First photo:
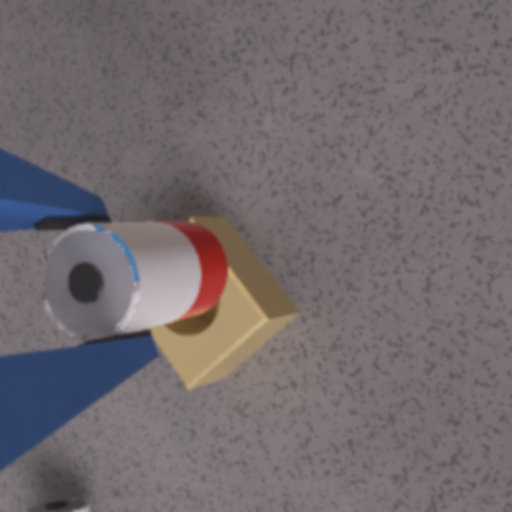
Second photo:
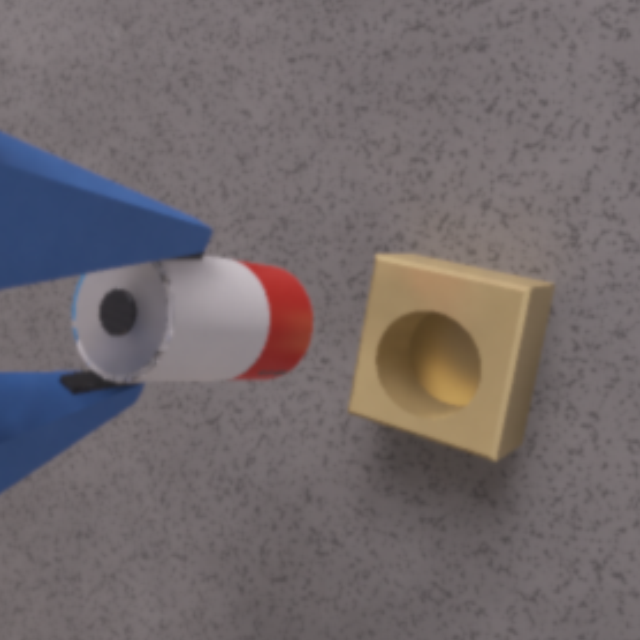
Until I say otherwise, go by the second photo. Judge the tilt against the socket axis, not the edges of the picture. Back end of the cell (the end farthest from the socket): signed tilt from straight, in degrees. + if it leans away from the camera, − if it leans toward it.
2.2°
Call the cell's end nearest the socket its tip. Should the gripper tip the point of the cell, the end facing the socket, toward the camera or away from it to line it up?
Away from it
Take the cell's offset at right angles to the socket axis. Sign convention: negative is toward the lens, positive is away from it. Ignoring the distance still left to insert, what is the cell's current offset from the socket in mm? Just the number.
20.3
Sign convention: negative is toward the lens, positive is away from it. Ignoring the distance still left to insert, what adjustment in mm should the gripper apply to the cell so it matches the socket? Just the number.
-20.3
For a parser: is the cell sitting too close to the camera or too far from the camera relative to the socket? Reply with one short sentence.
It is too far from the camera.
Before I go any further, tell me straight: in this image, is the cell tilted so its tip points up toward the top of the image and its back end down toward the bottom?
No
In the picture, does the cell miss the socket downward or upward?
It misses upward in the picture.
